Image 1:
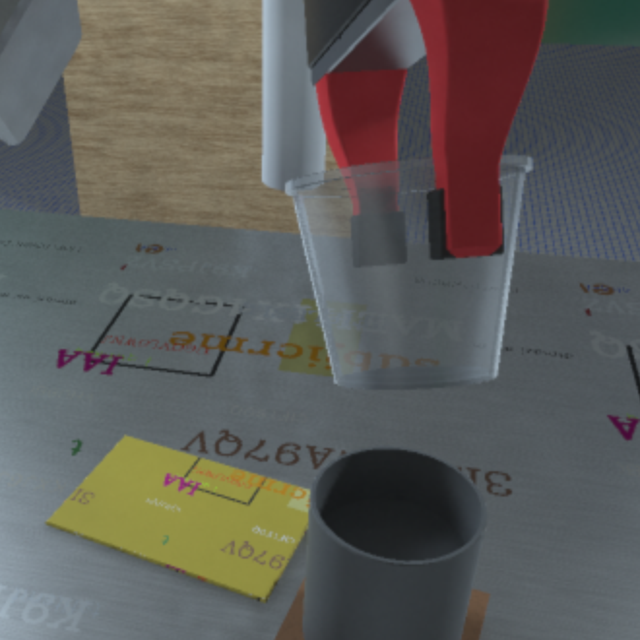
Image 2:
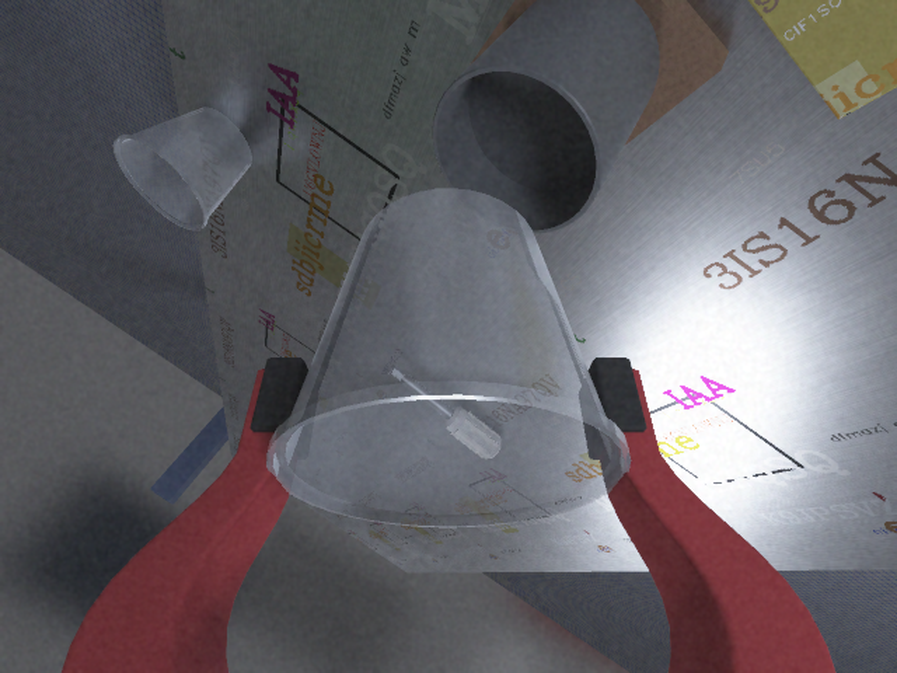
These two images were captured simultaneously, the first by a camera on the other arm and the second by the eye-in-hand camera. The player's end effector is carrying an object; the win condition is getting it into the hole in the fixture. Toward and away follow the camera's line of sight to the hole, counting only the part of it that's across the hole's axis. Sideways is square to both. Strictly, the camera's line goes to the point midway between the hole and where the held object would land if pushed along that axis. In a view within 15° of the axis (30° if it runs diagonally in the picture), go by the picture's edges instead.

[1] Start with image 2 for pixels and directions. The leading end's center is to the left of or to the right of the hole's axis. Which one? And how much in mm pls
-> right, 2.3 mm
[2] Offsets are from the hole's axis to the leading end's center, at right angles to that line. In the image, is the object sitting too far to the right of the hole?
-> Yes
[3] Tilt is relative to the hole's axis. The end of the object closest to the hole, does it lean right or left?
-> It leans left.
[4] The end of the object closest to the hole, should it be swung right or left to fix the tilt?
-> It should be swung right.
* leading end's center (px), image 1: [414, 378]
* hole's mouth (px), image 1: [397, 500]
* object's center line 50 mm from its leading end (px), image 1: [404, 176]
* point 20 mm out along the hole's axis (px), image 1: [404, 444]
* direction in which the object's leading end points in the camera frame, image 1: [0.08, 0.99, 0.13]
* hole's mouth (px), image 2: [511, 160]
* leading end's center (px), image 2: [448, 260]
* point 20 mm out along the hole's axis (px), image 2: [478, 203]
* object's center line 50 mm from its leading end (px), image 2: [448, 476]
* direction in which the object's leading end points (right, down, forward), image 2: [0.00, -0.81, 0.58]
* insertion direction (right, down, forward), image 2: [0.47, -0.71, 0.52]
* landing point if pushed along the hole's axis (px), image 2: [518, 165]
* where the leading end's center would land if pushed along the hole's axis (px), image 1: [398, 494]
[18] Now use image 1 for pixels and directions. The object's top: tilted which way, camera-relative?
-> Away from the camera.
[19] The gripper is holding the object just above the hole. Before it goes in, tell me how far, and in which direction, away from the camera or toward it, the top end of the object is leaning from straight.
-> 26 degrees, away from the camera
